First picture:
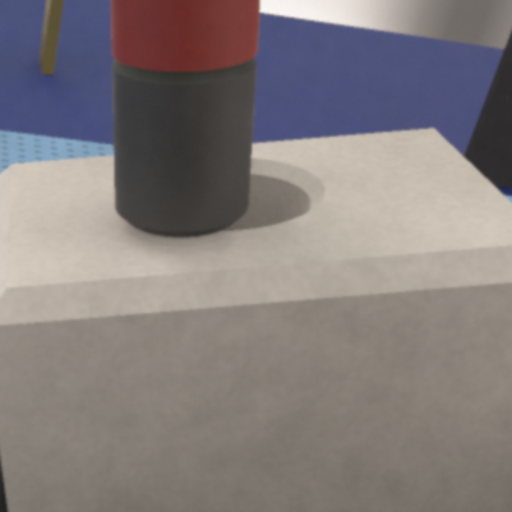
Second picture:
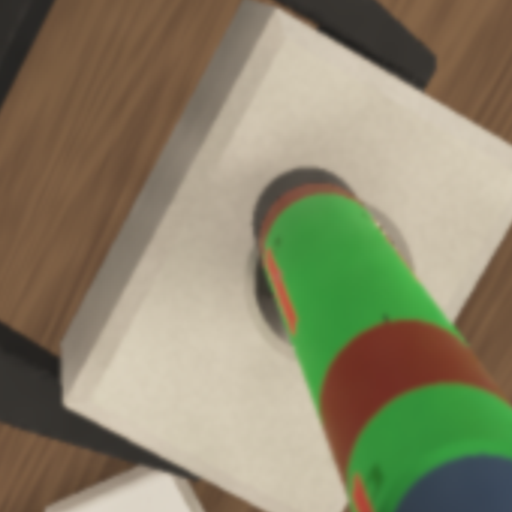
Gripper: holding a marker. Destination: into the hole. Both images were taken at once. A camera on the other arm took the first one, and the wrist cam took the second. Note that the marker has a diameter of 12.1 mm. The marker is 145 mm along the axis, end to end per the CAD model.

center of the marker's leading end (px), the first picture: [181, 214]
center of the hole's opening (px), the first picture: [222, 191]
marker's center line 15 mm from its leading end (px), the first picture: [184, 44]
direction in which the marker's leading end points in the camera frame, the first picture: [0.03, 0.82, 0.58]
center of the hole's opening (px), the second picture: [329, 283]
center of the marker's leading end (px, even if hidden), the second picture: [306, 221]
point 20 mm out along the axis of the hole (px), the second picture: [354, 313]
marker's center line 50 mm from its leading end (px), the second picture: [351, 306]
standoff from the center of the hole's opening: 0.4 mm
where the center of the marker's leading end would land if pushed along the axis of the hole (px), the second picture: [305, 220]
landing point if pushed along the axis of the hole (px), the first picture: [181, 218]
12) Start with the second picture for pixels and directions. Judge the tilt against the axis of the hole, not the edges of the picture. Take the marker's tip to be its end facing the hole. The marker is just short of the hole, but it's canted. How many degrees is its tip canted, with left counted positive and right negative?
-2°
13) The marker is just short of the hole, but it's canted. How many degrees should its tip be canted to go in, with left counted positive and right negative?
+2°
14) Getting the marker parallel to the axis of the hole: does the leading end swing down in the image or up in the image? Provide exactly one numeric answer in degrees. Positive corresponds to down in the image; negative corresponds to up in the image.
1
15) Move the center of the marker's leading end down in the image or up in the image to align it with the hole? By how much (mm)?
down, 6.9 mm
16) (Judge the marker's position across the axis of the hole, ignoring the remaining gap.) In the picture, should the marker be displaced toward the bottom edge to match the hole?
Yes
